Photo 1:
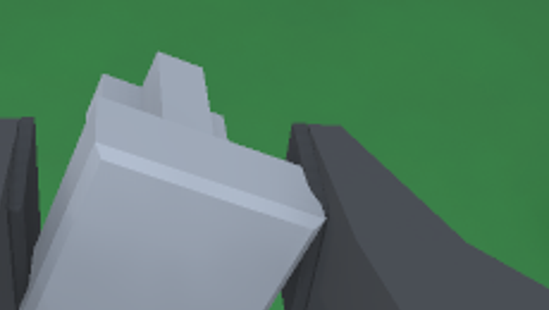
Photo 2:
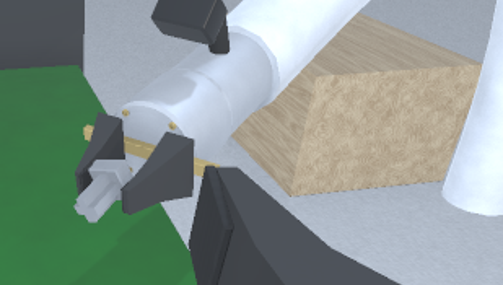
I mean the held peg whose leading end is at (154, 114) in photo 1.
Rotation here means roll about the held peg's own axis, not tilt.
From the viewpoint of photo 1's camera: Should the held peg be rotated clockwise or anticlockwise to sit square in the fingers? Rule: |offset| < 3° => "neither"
anticlockwise
